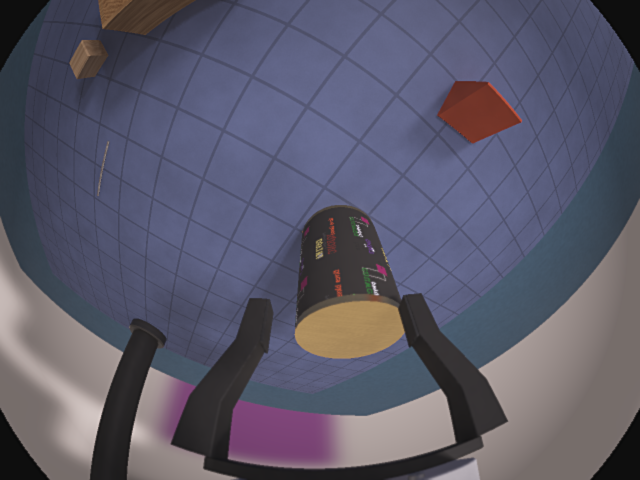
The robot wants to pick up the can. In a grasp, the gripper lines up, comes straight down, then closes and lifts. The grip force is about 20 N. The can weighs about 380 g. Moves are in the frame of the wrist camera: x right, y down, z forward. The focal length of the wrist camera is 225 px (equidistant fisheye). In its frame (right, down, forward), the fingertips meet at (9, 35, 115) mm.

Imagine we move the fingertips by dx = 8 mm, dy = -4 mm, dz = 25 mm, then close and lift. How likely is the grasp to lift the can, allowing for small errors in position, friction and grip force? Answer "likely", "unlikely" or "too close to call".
too close to call
